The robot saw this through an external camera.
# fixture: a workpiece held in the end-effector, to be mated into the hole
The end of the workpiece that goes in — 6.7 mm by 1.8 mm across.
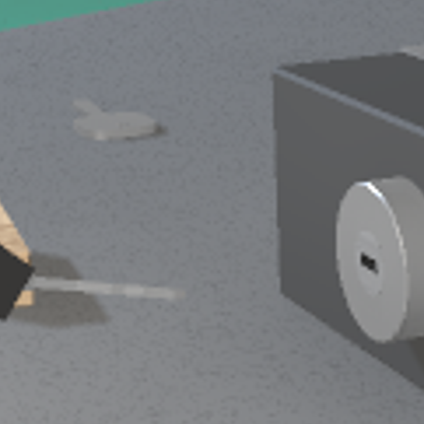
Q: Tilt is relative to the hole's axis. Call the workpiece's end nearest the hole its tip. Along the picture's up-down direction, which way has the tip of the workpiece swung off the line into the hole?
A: Downward
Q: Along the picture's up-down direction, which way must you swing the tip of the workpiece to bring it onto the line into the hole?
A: Upward
